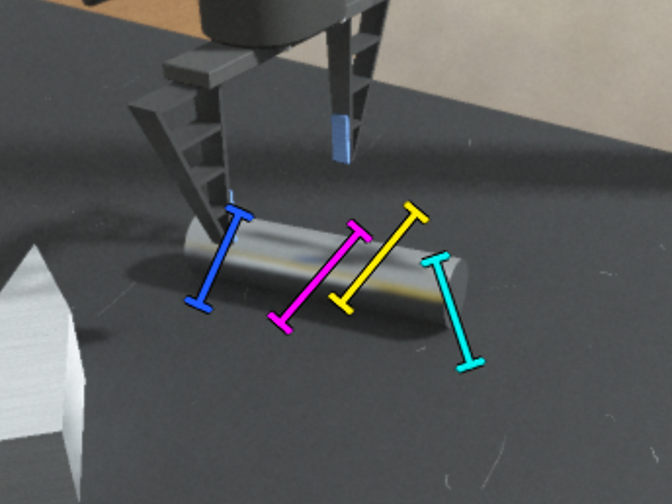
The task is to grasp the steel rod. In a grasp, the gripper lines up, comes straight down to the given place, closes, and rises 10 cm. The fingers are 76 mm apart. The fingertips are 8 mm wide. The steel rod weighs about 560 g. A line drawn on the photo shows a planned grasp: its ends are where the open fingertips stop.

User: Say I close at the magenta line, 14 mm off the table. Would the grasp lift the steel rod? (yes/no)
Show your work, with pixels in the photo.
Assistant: Open fingertips: (280, 322) and (359, 231)
Way in: clear.
The fingers overlap it by 14 mm from their tips.
Width at the pads: 27 mm
Once gripped, the pads press on it about 5° from head-on.
Weight: about 560 g
Center of mass: (323, 266), 2 mm horizontally from the middle of where it's gripped
The pads can hold that.
Answer: yes
